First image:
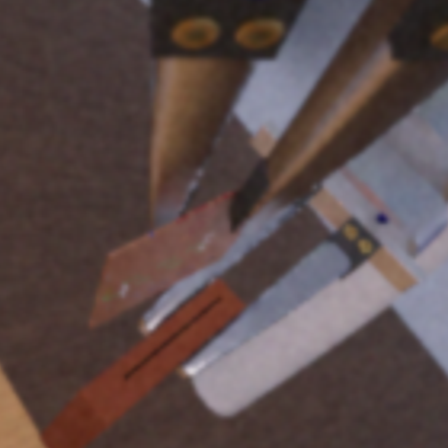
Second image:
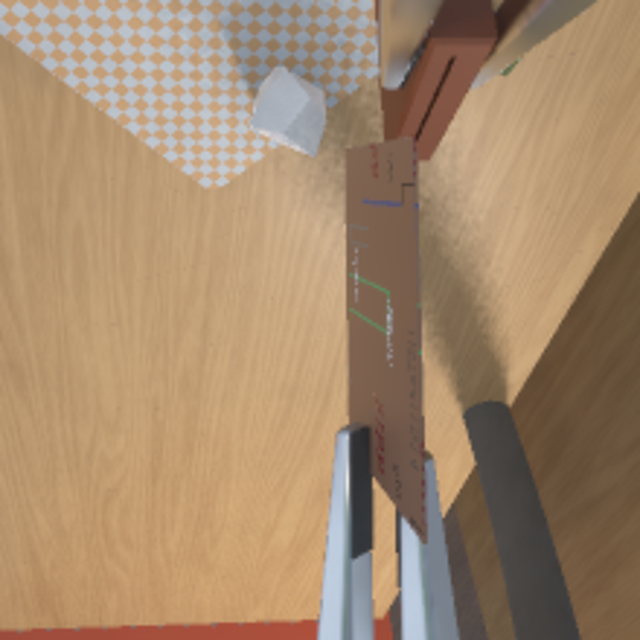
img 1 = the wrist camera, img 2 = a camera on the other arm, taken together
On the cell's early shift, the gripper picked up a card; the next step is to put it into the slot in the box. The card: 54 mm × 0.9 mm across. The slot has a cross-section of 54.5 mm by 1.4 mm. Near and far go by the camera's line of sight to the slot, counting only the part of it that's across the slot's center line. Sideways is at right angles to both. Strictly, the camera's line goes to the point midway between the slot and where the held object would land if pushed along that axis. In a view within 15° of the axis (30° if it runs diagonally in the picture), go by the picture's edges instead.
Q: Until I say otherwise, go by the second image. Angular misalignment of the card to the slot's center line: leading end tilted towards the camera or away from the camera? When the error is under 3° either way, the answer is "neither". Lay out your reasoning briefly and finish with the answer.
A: If it were straight, the card would be seen about 68° from end-on
It's seen about 86° from end-on
Its tail end leans 86 - 68 = 18° away from the camera, so its leading end points towards the camera
Final answer: towards
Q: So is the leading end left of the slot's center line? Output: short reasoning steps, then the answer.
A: Leading end at (374, 143), slot at (430, 107)
Gap along the axis ≈ 10.1 mm
Pushed straight in, it lands at (372, 109)
Its miss has a component of 57.4 px left
Scale that way ≈ 3.75 px/mm
Offset = 57.4 / 3.75 = 15.3 mm
Final answer: yes
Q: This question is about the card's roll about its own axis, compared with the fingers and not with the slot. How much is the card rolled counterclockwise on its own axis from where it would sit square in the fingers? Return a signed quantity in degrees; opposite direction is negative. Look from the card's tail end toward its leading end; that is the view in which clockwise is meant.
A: 28
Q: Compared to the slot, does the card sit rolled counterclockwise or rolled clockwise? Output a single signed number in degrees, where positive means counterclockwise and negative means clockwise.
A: -12
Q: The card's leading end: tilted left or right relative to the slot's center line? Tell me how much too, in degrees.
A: 3° right
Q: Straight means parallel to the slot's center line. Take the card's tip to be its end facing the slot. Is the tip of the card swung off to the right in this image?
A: Yes.
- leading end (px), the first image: (155, 292)
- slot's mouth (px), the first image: (175, 335)
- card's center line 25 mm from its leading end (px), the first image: (166, 273)
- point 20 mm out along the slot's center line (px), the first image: (198, 313)
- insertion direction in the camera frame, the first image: [-0.26, 0.48, 0.84]
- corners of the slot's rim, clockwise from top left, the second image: (449, 59), (455, 59), (415, 144), (411, 144)
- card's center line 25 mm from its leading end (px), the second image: (376, 239)
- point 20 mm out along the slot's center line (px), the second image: (437, 178)
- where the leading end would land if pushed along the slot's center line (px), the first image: (145, 304)
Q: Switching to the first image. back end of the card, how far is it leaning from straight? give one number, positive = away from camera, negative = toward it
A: -19°
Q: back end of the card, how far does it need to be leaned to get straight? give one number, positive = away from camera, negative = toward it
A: +19°
